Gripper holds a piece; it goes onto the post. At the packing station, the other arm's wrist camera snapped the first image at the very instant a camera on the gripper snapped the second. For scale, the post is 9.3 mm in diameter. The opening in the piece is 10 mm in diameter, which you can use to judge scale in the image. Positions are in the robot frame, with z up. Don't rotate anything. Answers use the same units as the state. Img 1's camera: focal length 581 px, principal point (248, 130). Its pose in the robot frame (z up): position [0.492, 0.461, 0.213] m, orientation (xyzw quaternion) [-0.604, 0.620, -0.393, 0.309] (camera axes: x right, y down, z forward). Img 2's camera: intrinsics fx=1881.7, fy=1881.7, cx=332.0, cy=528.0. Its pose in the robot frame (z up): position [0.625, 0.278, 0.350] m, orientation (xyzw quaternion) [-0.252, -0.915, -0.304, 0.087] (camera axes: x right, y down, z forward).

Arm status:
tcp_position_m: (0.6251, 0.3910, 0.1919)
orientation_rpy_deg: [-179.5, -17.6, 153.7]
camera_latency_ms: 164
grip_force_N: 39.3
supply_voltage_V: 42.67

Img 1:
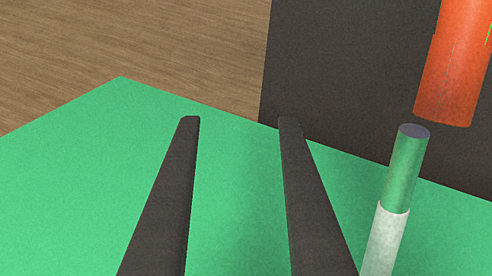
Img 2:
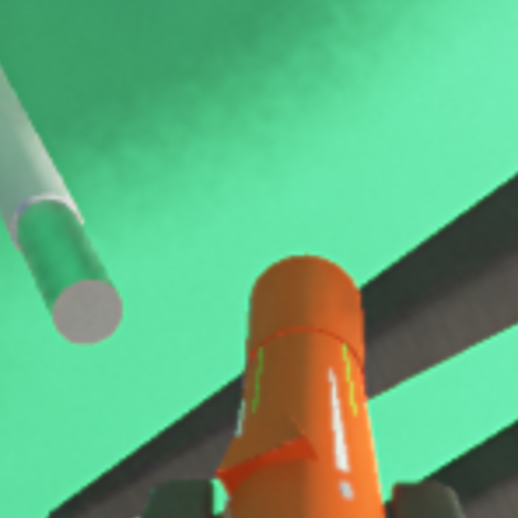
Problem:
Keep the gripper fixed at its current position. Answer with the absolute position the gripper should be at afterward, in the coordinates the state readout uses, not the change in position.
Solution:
(0.6251, 0.3910, 0.1919)

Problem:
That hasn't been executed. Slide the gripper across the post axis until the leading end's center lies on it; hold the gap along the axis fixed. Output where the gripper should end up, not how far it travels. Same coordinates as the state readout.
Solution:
(0.6491, 0.3855, 0.1919)
